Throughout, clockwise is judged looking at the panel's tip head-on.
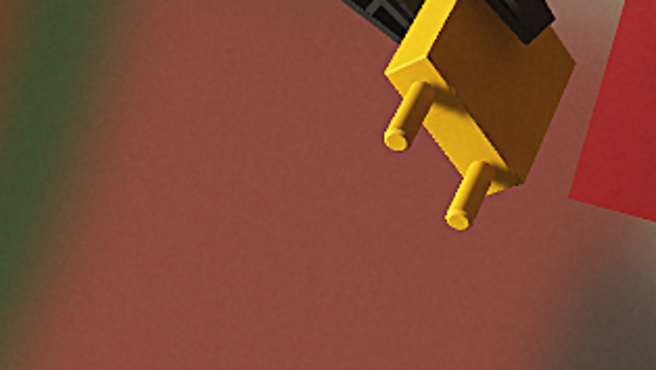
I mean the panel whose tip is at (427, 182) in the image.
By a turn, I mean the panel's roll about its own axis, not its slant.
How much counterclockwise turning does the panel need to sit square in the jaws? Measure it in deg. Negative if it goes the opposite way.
17.6
